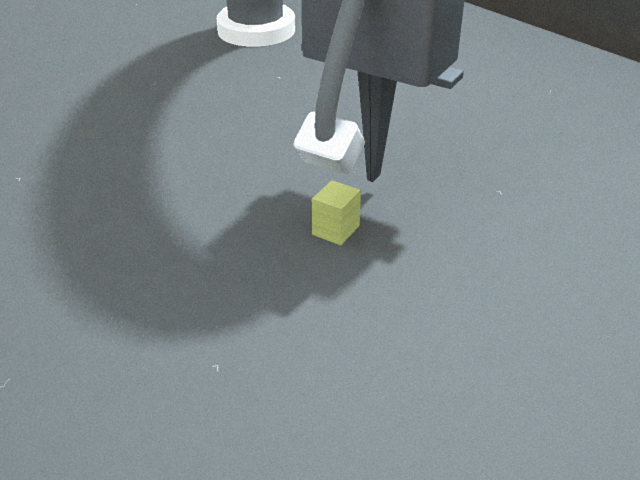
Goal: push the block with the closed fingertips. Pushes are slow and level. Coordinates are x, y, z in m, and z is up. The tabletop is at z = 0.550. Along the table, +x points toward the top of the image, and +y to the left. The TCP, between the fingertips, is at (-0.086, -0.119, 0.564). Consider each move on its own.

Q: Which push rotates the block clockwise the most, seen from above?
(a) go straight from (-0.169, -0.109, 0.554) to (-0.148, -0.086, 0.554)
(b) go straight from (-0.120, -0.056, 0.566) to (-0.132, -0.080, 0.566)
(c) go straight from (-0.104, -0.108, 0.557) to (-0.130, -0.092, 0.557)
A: (a)

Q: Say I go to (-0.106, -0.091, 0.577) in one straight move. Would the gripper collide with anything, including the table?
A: No

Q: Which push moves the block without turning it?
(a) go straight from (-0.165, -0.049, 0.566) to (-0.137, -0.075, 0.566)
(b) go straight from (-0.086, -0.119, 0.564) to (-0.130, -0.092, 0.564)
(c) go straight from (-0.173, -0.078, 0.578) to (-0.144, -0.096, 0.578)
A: (b)

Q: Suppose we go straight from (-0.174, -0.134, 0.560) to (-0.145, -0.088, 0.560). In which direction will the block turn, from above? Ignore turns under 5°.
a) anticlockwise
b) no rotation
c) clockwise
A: c

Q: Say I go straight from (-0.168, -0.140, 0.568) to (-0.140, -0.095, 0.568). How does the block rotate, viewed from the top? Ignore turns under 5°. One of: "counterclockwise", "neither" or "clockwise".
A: neither

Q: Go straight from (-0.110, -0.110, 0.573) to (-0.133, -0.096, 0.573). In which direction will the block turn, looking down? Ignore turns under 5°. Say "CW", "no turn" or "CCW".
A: CW

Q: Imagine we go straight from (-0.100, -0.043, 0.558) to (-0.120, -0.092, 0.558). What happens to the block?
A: It slides, and turns clockwise by about 30° (seen from above).

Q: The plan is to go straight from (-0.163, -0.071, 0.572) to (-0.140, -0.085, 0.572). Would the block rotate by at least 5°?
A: No.

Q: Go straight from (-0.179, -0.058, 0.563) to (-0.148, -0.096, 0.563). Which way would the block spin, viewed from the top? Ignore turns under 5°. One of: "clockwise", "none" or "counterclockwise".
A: counterclockwise

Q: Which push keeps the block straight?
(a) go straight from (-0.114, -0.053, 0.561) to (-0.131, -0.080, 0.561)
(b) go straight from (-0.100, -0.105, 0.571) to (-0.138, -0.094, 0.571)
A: (a)
